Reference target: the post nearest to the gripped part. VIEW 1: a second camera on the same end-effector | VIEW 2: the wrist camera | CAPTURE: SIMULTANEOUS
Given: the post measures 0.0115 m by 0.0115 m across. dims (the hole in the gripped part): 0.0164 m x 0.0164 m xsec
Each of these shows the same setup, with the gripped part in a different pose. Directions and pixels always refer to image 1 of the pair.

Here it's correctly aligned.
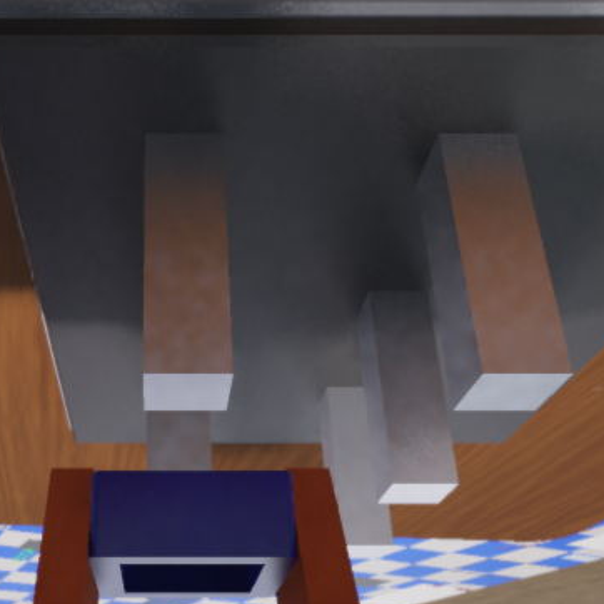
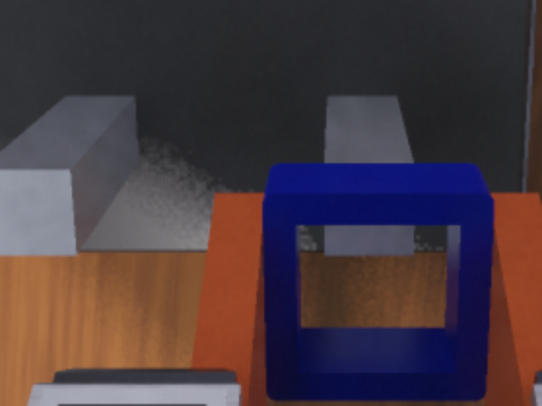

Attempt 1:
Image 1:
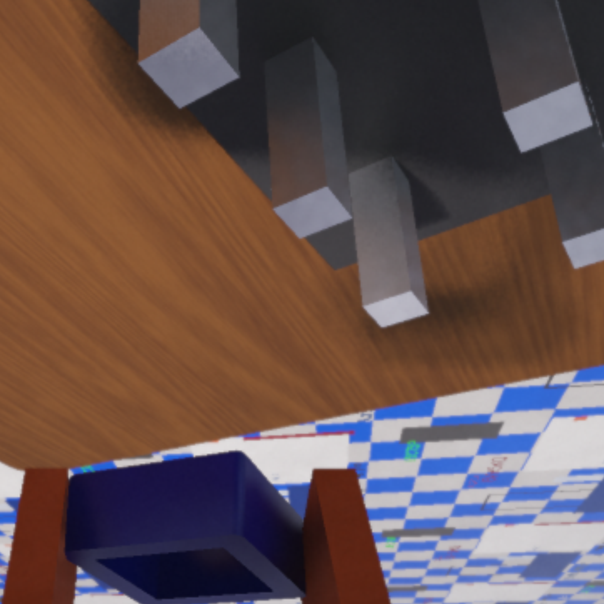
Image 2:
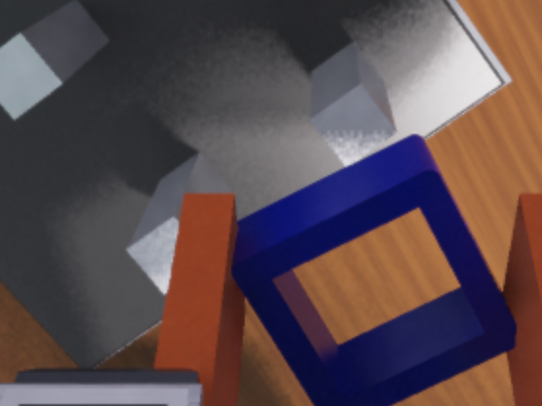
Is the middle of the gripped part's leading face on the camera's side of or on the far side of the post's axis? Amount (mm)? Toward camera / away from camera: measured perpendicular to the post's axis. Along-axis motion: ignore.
far side, 4.9 mm

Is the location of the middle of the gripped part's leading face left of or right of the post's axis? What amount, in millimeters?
right, 0.1 mm

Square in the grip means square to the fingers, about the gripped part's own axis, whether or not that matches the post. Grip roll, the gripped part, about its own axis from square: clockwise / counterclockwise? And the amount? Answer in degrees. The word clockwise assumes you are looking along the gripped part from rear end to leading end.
counterclockwise, 27°

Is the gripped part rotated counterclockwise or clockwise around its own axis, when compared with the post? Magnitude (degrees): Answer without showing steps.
clockwise, 9°

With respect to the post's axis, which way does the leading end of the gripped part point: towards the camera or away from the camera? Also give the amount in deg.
away, 4°

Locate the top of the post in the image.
(189, 70)

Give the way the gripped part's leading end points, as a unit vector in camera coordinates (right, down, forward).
[0.08, -0.87, 0.49]

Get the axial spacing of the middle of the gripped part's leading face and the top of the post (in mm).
69.5 mm

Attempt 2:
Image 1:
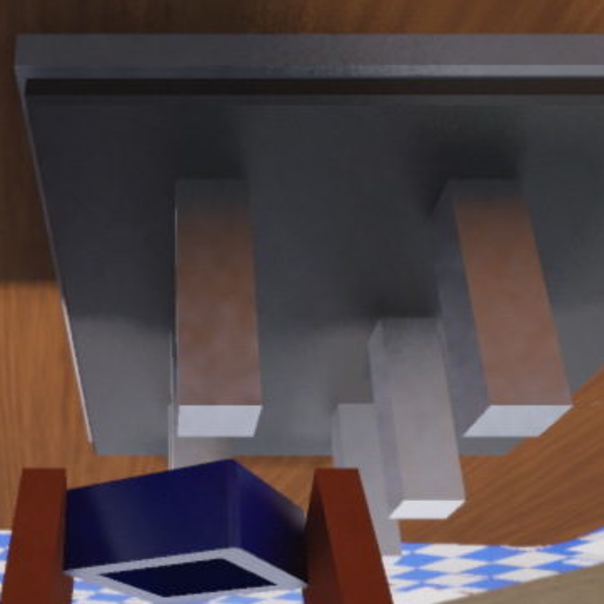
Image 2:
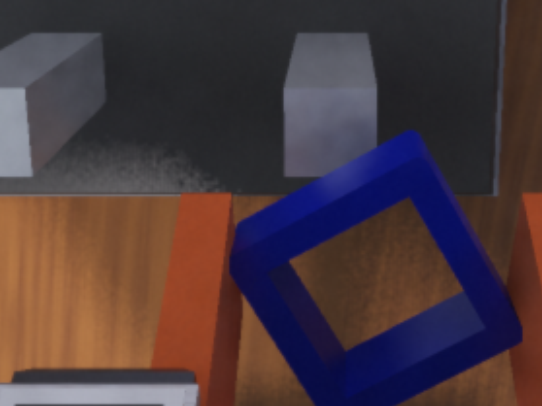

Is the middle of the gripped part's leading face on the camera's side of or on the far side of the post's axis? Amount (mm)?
camera's side, 10.8 mm

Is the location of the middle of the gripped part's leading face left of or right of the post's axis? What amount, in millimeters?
left, 4.2 mm

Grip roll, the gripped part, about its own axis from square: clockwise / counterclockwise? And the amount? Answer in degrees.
counterclockwise, 30°

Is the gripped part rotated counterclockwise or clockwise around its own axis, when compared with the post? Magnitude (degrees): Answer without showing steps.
counterclockwise, 30°

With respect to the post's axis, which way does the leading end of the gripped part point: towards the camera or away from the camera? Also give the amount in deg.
0°

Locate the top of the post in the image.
(217, 421)

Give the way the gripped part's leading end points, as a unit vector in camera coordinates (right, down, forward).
[0.00, -0.91, 0.41]

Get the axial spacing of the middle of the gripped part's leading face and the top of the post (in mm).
15.3 mm
